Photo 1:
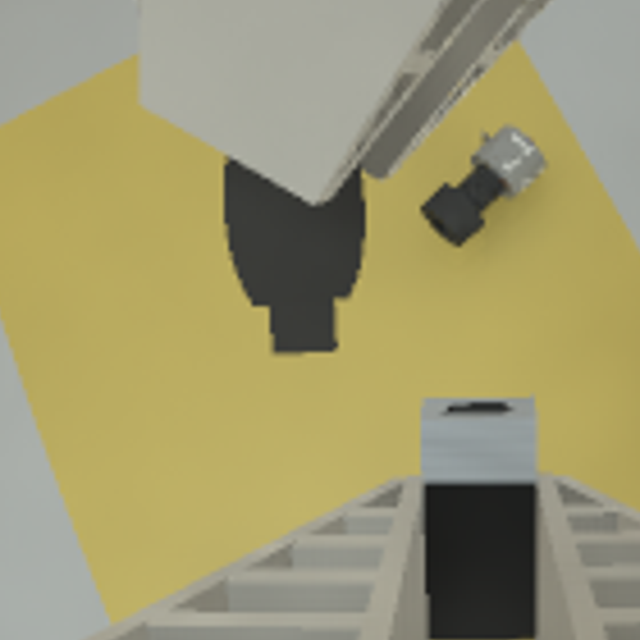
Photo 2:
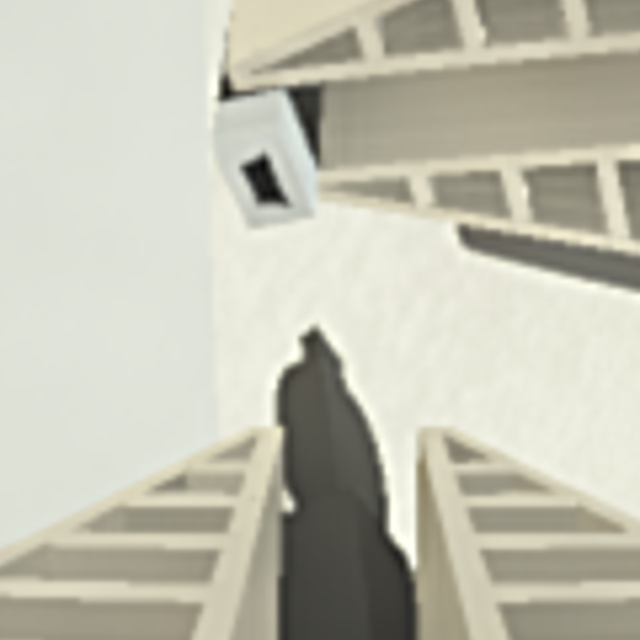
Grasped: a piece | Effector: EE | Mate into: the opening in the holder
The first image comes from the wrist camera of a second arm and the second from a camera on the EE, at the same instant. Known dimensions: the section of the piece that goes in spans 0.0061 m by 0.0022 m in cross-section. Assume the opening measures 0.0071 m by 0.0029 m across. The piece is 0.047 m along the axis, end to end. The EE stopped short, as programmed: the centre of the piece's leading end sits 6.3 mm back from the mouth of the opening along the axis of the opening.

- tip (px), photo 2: x=319, y=345
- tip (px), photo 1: x=305, y=348
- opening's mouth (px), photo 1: x=478, y=408
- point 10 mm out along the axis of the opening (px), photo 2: x=255, y=259
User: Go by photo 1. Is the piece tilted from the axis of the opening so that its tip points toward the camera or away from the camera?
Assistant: away
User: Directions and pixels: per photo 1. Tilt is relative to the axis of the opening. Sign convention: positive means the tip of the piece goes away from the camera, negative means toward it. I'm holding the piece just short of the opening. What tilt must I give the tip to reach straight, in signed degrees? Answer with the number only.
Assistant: -7
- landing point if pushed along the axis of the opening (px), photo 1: x=309, y=412
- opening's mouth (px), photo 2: x=263, y=182
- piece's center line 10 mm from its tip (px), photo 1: x=297, y=246
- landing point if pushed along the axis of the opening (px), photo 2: x=321, y=297
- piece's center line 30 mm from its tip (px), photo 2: x=350, y=611
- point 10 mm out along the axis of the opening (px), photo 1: x=477, y=305
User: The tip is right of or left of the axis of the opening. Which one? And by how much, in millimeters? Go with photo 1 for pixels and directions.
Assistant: left, 16 mm
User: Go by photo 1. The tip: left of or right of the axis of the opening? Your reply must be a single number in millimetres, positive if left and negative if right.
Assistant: +16
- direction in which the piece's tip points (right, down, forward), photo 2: [-0.11, -0.71, 0.70]
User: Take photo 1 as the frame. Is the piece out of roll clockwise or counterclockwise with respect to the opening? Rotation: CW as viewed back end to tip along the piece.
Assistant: counterclockwise
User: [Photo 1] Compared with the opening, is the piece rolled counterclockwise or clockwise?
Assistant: counterclockwise
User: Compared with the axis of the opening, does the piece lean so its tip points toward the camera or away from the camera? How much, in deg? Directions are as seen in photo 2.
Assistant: away, 3°
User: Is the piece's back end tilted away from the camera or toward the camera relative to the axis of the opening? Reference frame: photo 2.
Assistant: toward
